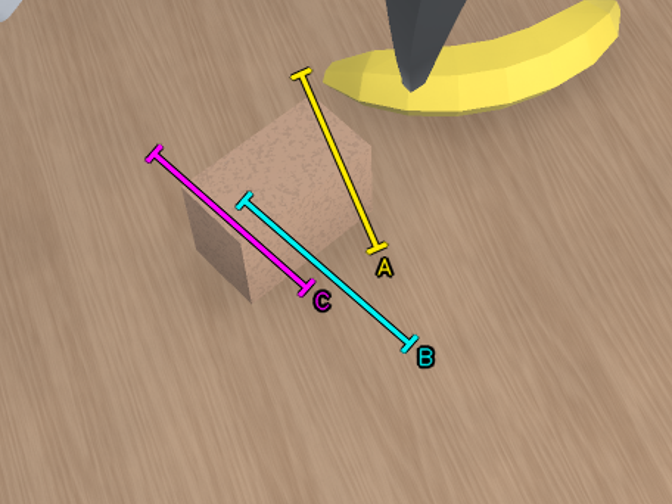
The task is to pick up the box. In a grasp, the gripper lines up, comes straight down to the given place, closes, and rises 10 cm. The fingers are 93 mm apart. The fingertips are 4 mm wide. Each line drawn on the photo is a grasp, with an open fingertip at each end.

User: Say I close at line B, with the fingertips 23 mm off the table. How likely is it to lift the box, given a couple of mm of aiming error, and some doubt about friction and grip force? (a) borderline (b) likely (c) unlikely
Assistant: c
